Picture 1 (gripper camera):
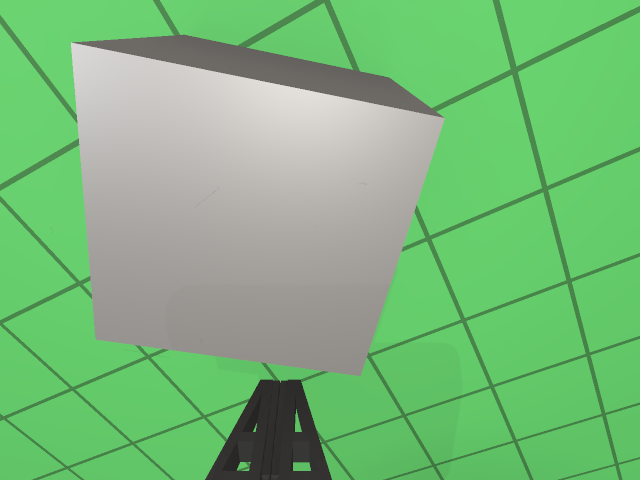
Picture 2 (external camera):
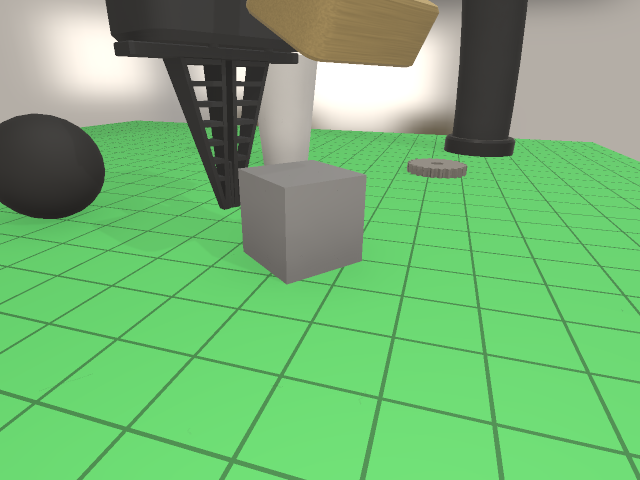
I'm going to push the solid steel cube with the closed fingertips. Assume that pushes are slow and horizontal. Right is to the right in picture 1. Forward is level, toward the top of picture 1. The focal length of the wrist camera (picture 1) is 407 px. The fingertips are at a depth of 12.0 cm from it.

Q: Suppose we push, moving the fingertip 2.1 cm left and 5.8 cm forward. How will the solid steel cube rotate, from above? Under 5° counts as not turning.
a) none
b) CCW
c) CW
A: c

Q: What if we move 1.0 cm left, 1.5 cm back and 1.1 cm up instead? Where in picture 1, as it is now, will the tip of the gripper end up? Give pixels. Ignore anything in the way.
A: (244, 453)
